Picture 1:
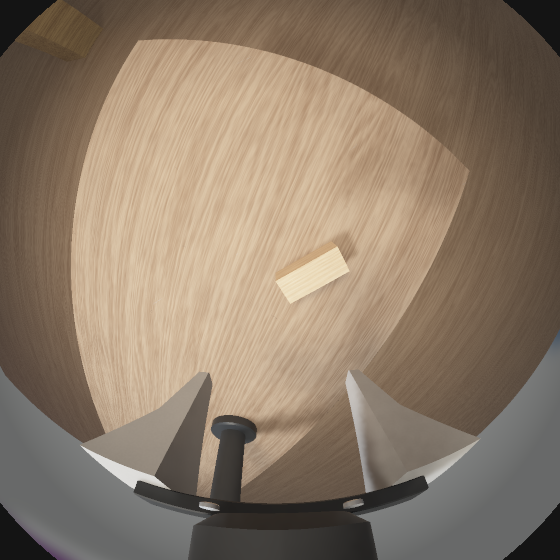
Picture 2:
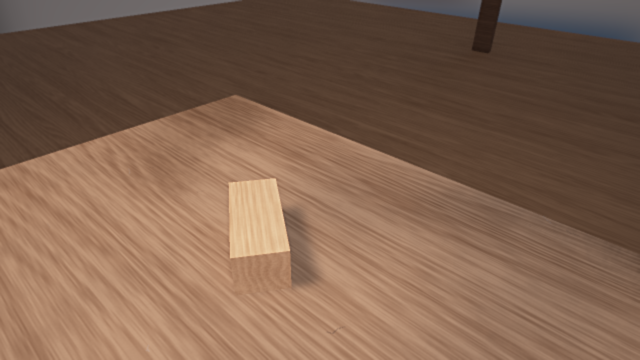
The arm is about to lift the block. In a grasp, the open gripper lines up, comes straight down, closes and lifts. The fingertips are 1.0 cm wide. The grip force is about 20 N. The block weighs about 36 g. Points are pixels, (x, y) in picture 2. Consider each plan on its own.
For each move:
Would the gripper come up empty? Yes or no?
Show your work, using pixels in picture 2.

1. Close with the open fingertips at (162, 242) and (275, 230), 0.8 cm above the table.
Way in: a finger hits the block at (273, 202).
Answer: Yes

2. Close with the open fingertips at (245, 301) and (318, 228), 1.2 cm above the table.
Way in: clear.
The fingers overlap it by 1.5 cm from their tips.
They meet a corner or a slope.
That's too steep for friction to hold.
Answer: Yes

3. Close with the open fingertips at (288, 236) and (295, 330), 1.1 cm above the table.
Way in: a finger hits the block at (281, 216).
Answer: Yes
